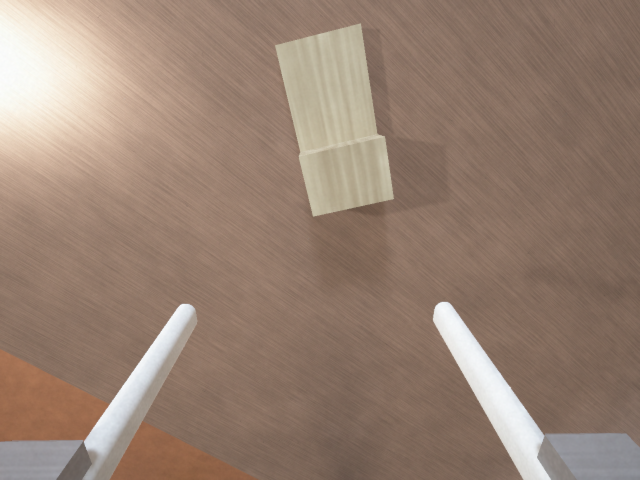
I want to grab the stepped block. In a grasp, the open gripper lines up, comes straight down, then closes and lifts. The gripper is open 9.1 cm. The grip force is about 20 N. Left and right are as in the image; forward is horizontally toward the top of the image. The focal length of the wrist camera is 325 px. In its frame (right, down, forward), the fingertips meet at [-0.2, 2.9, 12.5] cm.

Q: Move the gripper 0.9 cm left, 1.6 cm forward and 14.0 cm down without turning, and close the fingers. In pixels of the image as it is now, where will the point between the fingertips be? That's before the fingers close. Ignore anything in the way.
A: [303, 191]

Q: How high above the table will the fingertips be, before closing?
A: 1.2 cm

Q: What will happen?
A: A finger hits the stepped block on the way in.

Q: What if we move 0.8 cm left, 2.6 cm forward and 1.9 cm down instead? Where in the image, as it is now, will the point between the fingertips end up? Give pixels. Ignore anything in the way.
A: [295, 234]

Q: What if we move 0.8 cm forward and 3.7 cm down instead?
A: [315, 255]
